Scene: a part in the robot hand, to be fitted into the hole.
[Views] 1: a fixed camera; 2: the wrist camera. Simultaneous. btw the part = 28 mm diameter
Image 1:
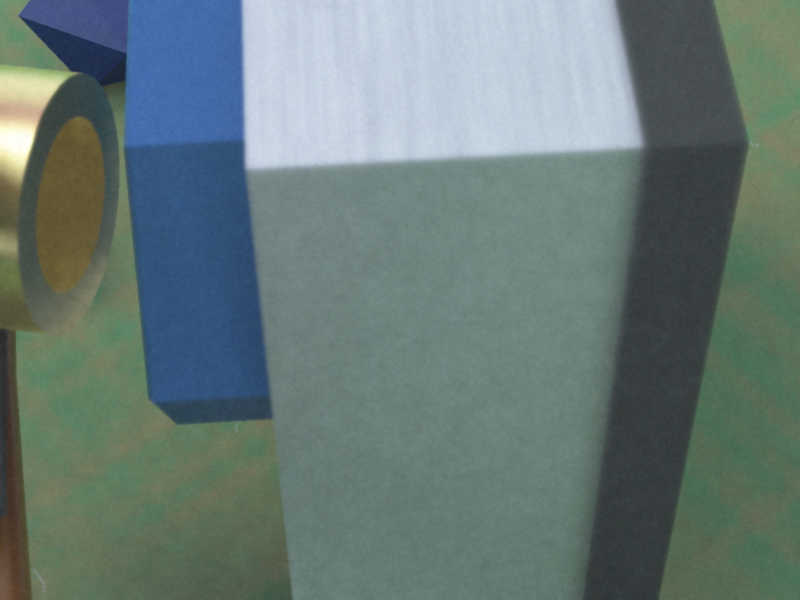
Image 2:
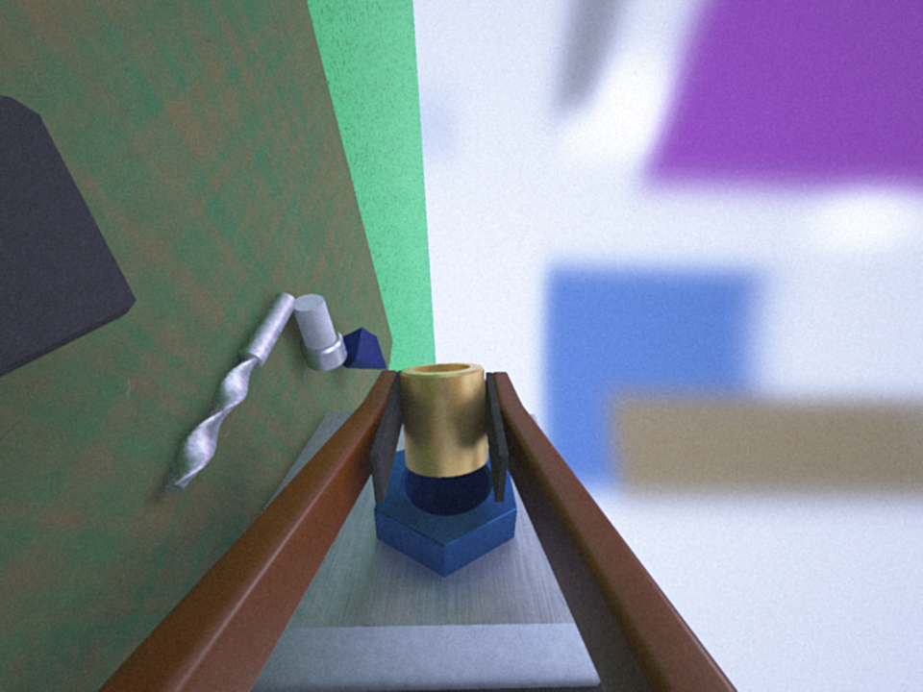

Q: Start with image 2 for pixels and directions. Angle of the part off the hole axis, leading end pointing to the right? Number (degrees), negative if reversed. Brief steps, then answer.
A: Leading end at (447, 457)
30 mm back along its center line: (442, 370)
If it were straight, that would be at (447, 378)
The difference has a component of 5.7 px to the left
At about 3.13 px/mm, that's 5.7 / 3.13 = 1.8 mm
Its rear end leans asin(1.8 / 30) = 3° that way, so its leading end points to the right
=> 3

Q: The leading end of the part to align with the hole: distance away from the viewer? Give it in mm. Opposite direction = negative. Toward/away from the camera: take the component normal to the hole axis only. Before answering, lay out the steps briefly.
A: Image 2: leading end at (447, 457), hole at (447, 478)
Image 1: leading end at (71, 205), hole at (152, 203)
Let g be the gap along the axis, d the offset away from image 2's camera, and s the offset to the right in image 2
s ≈ -0.1 mm
In image 2 it looks 6.6 mm out along the axis: 0.73 g + 0.68 d = 6.6
In image 1 it looks 8.5 mm out along the axis: 1.0 g - 0.06 d + 0.07 s = 8.5
Solving: g = 8.5 mm, d = 0.5 mm
=> -0.5

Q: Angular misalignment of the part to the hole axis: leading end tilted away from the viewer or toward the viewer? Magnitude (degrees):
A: toward, 16 degrees
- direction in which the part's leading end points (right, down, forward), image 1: [0.97, 0.12, -0.20]
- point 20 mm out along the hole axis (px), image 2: (447, 430)
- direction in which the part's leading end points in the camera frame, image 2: [0.05, 0.99, 0.09]
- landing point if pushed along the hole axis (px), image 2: (447, 477)
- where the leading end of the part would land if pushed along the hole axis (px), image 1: (152, 200)
